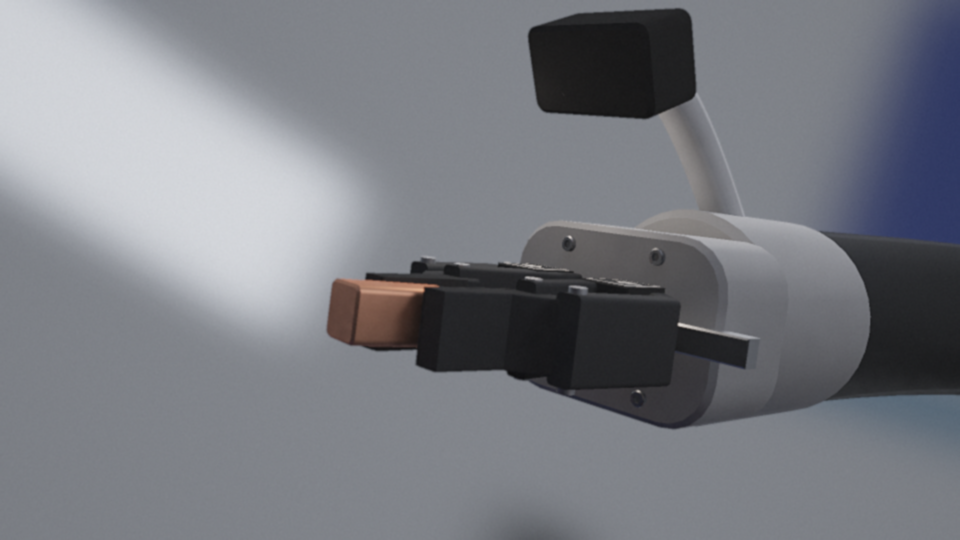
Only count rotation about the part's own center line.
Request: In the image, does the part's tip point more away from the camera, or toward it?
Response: Toward
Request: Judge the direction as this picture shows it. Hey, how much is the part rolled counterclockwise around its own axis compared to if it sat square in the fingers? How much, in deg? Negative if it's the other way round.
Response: -0.1
